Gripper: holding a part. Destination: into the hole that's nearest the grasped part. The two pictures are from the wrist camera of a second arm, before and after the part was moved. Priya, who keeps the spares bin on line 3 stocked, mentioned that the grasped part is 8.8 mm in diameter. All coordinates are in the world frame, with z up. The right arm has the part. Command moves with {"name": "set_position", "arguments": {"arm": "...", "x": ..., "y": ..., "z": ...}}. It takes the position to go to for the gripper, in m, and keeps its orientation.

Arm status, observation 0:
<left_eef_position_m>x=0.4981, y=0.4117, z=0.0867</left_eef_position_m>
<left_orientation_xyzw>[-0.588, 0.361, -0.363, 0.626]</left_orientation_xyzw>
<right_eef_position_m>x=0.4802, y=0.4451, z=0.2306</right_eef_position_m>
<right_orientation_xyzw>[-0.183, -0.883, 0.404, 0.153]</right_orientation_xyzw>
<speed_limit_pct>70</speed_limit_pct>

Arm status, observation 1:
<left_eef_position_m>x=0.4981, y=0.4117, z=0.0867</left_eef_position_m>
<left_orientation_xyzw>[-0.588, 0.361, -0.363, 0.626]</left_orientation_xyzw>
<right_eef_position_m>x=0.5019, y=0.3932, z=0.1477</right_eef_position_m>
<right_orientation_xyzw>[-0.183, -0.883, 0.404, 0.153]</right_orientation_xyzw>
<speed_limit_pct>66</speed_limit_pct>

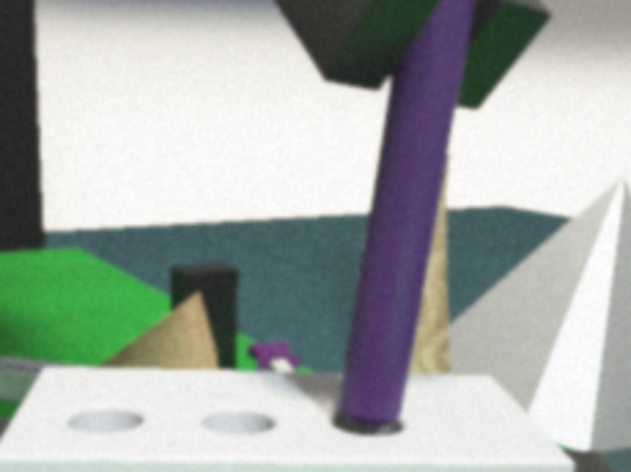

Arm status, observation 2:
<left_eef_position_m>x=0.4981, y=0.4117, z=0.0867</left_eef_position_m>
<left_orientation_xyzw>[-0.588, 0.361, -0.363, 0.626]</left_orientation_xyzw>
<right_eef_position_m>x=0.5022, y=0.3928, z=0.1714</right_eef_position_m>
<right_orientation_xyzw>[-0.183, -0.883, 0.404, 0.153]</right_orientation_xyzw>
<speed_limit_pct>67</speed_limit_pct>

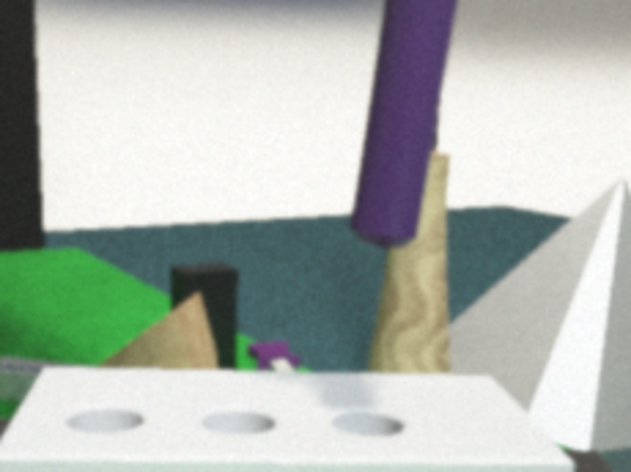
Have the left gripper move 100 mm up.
{"name": "set_position", "arguments": {"arm": "left", "x": 0.4981, "y": 0.4117, "z": 0.1867}}
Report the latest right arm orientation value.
[-0.183, -0.883, 0.404, 0.153]
